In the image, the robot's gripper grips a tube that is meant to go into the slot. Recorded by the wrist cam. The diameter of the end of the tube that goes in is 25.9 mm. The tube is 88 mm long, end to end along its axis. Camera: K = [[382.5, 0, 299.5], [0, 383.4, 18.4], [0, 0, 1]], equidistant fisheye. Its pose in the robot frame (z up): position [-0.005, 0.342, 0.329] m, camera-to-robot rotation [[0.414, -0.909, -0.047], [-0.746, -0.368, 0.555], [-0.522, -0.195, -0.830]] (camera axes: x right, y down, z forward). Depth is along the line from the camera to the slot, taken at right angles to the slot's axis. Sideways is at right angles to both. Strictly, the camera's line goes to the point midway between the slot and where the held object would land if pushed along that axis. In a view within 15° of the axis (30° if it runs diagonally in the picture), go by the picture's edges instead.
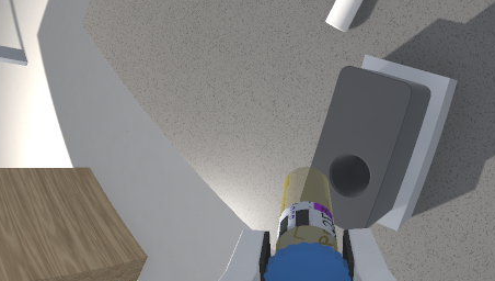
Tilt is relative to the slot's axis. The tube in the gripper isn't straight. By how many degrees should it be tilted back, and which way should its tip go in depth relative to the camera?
24°, tip toward the camera
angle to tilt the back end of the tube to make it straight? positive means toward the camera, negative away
-24°
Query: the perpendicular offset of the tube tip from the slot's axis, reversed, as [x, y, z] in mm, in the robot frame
[5.2, -7.8, 0.0]
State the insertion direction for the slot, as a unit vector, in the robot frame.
[0.00, 0.00, -1.00]
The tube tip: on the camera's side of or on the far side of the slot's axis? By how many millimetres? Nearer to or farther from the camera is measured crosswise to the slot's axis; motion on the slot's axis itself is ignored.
far side, 8.9 mm
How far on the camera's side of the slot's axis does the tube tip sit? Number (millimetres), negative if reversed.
-8.9
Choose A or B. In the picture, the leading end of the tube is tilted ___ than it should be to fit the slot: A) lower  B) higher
B
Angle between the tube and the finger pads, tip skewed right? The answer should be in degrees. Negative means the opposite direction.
0
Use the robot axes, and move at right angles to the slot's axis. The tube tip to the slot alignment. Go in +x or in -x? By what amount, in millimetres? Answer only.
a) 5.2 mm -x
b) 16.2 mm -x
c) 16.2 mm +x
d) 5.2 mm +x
d
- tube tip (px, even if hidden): (306, 186)
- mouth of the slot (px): (349, 175)
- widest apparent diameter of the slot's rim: 41 px
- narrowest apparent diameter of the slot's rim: 38 px
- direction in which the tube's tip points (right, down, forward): [0.01, -0.01, 1.00]
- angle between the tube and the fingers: 0°
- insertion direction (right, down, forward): [0.52, 0.20, 0.83]
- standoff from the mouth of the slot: 39.9 mm
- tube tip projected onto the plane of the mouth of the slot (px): (336, 175)
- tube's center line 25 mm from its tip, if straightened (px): (281, 194)
